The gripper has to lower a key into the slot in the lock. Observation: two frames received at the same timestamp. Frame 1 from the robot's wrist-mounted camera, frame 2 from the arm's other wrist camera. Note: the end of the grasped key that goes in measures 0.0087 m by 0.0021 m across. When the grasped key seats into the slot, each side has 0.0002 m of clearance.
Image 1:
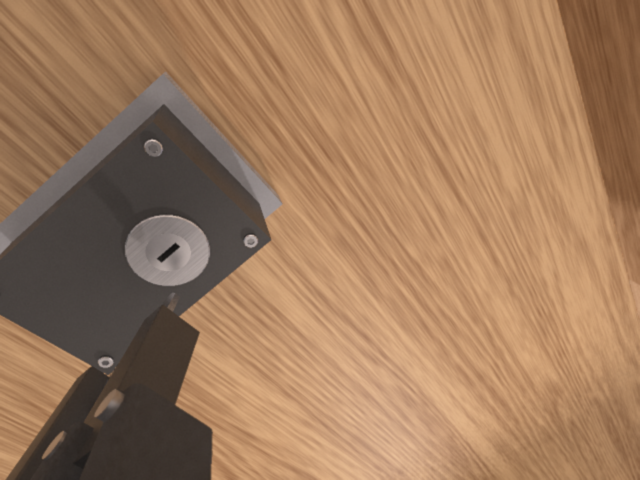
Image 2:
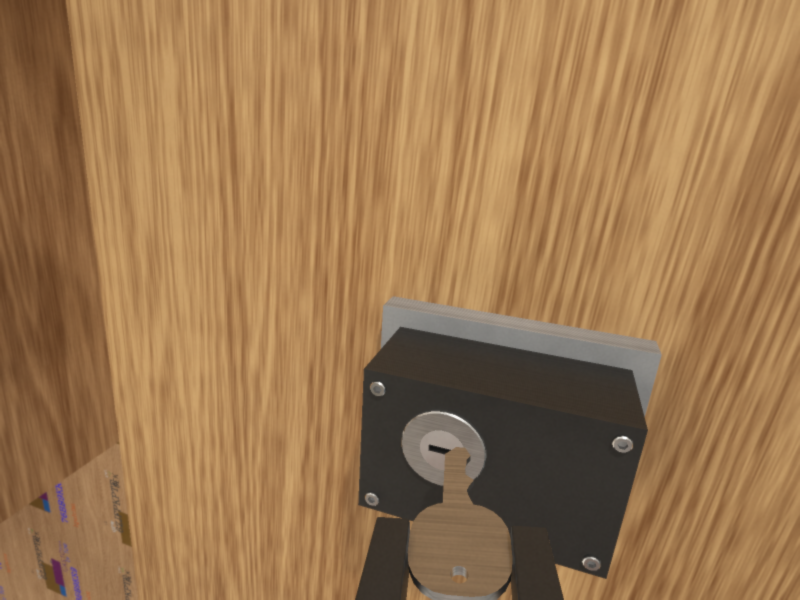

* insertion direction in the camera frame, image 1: [-0.24, -0.44, 0.86]
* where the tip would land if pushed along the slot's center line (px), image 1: (174, 281)
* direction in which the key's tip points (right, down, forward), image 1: [0.00, -0.47, 0.88]
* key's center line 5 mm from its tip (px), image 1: (167, 305)

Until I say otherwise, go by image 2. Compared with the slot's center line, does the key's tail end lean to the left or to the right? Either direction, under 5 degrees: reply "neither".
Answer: right
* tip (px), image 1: (172, 296)

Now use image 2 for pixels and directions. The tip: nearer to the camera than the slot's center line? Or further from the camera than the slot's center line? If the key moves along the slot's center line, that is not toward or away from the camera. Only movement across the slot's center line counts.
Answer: nearer

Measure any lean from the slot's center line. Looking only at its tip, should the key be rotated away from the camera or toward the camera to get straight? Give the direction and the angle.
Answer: Away from the camera, 5°

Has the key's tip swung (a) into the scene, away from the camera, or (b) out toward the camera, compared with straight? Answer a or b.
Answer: b
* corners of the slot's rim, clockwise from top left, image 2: (428, 444), (456, 451), (455, 457), (428, 450)

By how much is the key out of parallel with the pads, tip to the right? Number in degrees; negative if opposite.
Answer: 0
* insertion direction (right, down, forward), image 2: [0.31, -0.31, 0.90]
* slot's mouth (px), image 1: (168, 252)
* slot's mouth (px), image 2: (442, 450)
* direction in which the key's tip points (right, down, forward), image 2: [0.12, -0.46, 0.88]
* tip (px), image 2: (460, 449)
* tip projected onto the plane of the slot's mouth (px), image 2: (466, 431)

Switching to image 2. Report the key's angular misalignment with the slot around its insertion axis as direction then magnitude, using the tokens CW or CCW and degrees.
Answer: CCW 5

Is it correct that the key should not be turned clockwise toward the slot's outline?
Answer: No
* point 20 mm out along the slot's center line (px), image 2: (425, 492)
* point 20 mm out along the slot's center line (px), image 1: (163, 283)
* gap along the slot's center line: 10.0 mm

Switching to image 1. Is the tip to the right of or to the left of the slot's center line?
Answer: right

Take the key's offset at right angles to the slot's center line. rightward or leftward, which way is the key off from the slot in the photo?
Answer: rightward
